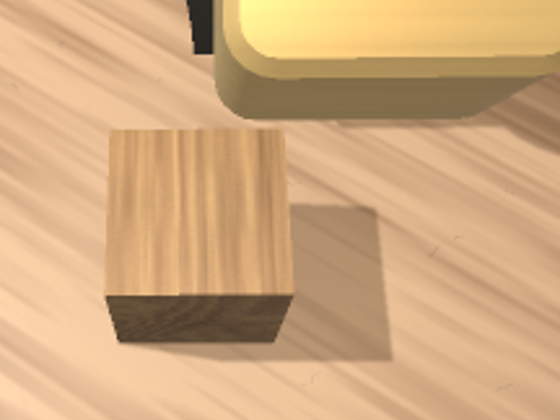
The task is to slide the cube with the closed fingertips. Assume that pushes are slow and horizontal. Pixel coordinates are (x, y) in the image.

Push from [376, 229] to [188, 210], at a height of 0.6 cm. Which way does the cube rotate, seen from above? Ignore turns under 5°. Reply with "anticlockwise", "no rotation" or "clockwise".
anticlockwise
